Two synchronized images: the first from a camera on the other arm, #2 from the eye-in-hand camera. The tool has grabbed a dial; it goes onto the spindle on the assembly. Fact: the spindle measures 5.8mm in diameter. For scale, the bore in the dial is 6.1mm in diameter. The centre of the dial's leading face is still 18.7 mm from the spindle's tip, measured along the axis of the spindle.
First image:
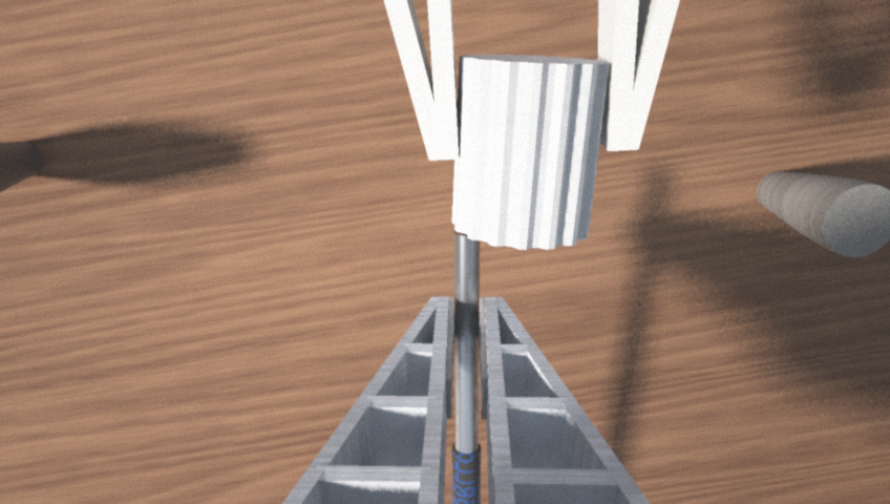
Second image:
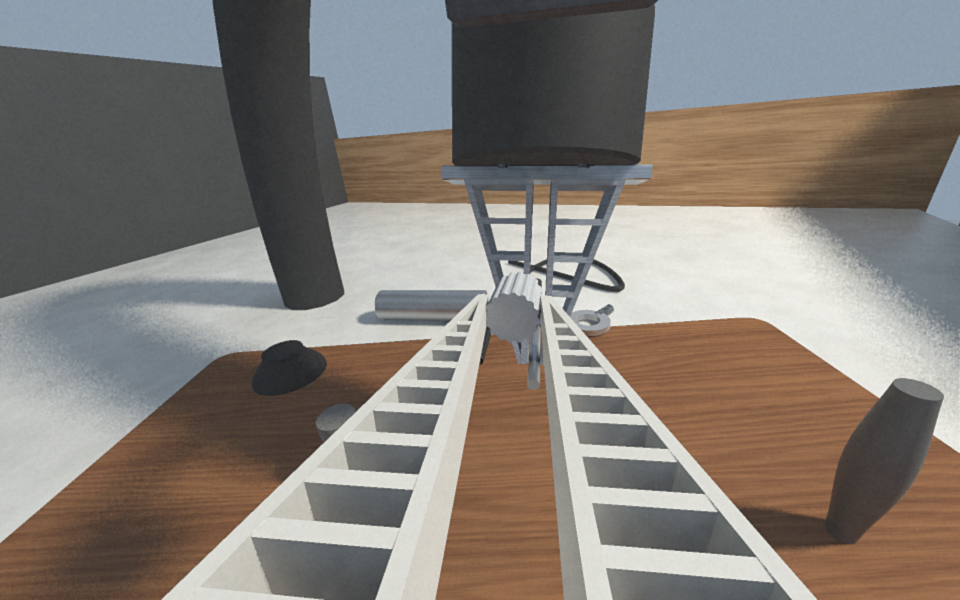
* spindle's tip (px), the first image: [466, 231]
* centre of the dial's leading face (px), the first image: [520, 225]
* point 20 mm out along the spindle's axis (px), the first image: [467, 140]
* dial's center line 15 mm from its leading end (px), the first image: [530, 105]
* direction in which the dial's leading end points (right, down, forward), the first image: [-0.03, 0.93, 0.36]
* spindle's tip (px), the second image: [533, 384]
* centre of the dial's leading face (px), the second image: [518, 294]
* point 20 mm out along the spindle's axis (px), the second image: [532, 413]
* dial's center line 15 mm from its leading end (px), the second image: [513, 311]
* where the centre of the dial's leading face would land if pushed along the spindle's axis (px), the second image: [521, 277]
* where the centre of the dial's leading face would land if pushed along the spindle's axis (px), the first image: [515, 354]
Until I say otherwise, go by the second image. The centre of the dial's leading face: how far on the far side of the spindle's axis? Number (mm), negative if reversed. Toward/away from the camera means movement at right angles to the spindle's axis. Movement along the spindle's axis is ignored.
-51.0
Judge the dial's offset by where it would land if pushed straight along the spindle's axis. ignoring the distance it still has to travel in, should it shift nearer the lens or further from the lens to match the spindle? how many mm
further from the lens, 51.0 mm
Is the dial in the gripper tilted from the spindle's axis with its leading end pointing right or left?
right
